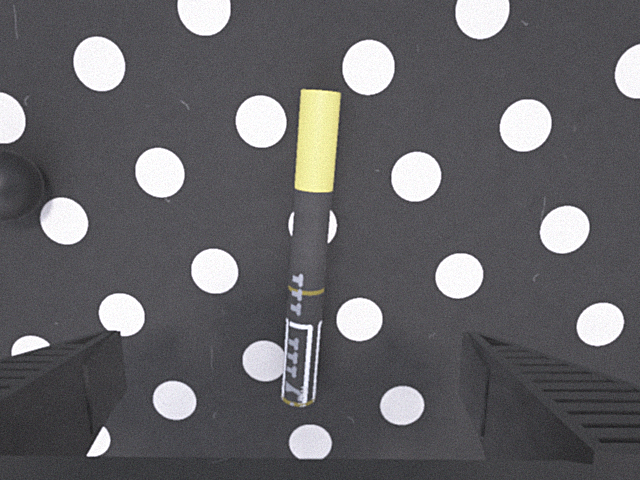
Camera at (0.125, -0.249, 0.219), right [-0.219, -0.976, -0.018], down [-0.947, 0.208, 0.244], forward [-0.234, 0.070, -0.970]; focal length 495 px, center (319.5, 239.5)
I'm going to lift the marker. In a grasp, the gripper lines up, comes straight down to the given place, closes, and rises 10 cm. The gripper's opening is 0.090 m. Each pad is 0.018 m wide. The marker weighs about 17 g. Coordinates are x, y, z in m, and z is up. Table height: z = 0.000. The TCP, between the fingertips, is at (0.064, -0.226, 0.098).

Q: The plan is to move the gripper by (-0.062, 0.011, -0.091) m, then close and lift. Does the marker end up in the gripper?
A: Yes

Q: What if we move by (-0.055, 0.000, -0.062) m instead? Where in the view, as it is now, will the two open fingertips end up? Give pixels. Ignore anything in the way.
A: (225, 406) and (441, 407)

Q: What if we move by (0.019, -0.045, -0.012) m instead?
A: (275, 248) and (601, 248)

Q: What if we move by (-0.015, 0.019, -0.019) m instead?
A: (105, 384) and (390, 385)
